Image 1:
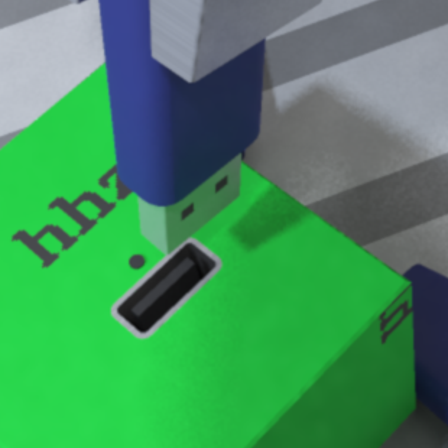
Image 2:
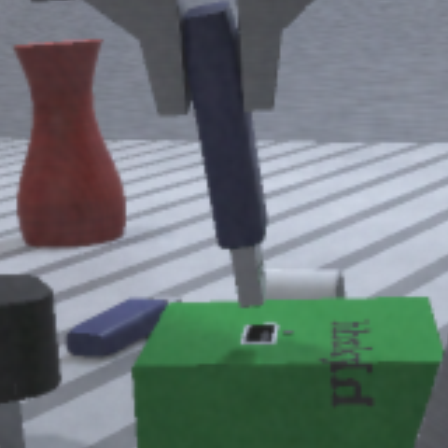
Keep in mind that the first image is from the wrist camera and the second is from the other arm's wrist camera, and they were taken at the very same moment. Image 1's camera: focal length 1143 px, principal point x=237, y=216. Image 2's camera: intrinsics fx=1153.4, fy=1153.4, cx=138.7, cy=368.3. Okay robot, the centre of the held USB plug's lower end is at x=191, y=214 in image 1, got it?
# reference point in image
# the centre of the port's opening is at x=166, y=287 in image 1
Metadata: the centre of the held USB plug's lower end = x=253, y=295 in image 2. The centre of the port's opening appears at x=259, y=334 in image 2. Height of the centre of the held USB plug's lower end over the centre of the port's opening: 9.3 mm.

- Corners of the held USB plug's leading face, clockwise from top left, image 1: x=139, y=233, x=213, y=174, x=241, y=196, x=167, y=257
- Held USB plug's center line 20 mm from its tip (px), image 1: x=188, y=103
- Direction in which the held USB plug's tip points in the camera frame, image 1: [-0.02, 0.56, 0.83]
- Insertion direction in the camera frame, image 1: [0.14, 0.54, 0.83]
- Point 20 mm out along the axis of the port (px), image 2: x=255, y=232
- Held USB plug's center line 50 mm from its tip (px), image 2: x=208, y=22
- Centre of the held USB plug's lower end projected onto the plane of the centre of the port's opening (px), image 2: x=255, y=343
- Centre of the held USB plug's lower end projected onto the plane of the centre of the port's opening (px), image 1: x=204, y=255

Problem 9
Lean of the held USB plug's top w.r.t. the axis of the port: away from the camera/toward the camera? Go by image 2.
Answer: Toward

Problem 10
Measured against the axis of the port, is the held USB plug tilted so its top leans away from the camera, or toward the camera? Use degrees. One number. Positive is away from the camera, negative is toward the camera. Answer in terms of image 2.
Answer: -7

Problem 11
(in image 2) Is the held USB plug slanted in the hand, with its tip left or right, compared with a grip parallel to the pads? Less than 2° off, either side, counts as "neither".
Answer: Right

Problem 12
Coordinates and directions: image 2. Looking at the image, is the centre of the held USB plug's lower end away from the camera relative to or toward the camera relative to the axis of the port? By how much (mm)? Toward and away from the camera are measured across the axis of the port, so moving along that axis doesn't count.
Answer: Toward, 6.0 mm

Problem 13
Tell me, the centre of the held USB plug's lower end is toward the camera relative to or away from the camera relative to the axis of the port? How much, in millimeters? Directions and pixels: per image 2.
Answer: Toward, 6.0 mm

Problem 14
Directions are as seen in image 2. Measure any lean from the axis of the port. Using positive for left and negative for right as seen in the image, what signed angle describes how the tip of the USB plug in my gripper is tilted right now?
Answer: -7°

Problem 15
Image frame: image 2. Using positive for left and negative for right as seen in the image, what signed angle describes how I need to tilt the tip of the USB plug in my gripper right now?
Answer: 7°

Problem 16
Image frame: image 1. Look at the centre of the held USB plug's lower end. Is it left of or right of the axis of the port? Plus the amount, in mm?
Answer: Right, 5.6 mm

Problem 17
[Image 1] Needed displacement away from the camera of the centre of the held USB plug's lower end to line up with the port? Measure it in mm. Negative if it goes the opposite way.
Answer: -2.4

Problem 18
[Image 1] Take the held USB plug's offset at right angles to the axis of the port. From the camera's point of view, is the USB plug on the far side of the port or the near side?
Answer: The far side
